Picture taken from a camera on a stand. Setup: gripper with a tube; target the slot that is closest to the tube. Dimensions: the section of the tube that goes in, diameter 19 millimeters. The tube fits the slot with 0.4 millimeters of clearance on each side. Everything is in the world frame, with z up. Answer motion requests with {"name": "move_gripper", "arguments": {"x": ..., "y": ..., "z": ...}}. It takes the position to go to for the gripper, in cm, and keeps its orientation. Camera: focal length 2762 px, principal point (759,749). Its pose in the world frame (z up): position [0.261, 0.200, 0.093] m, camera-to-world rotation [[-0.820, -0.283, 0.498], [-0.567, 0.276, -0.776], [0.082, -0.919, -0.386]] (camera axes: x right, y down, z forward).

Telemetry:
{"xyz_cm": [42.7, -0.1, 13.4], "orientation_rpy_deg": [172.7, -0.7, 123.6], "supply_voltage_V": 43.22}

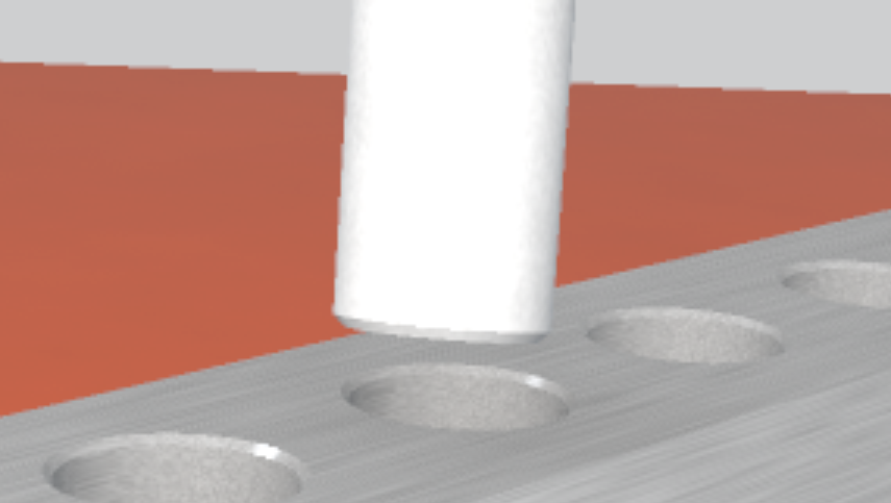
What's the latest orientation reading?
[172.7, -0.7, 123.6]
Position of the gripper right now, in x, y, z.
[42.7, -0.1, 13.4]
